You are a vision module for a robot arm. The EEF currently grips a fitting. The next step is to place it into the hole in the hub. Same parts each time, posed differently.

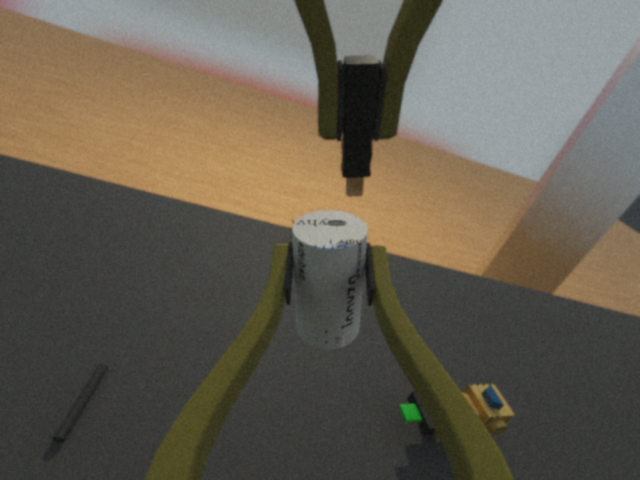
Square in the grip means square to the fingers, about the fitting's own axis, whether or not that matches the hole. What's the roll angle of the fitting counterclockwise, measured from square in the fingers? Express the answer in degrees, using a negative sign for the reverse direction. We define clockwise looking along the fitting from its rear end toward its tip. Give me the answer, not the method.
0.1

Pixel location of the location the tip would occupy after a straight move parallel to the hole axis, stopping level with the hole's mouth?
(352, 218)

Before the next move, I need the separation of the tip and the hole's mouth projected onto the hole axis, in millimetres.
10.6 mm

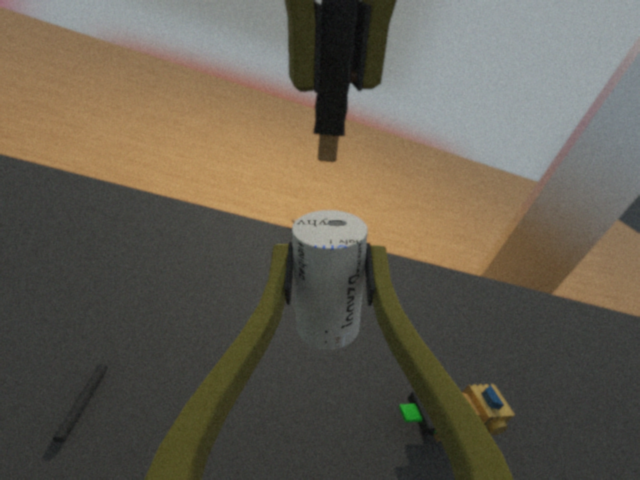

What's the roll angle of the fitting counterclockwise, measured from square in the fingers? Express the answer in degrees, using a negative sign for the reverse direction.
-15.9

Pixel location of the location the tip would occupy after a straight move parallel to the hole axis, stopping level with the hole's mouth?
(326, 224)

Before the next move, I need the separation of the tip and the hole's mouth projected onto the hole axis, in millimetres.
26.5 mm

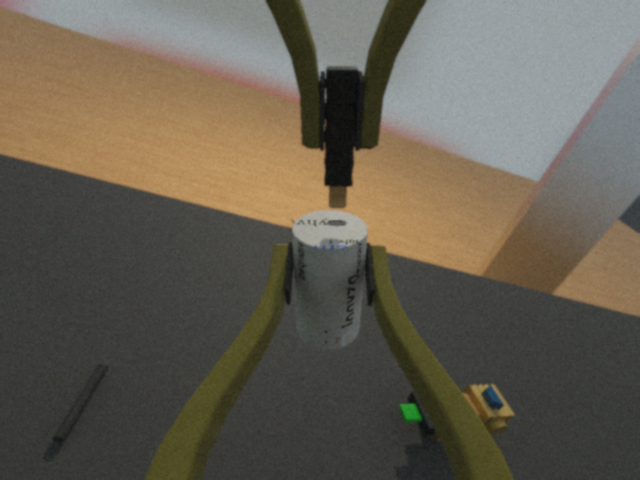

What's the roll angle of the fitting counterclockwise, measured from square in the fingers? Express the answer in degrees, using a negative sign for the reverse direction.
0.0

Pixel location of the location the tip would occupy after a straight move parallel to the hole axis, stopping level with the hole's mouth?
(336, 223)

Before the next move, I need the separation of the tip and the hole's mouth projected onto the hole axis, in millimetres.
7.3 mm
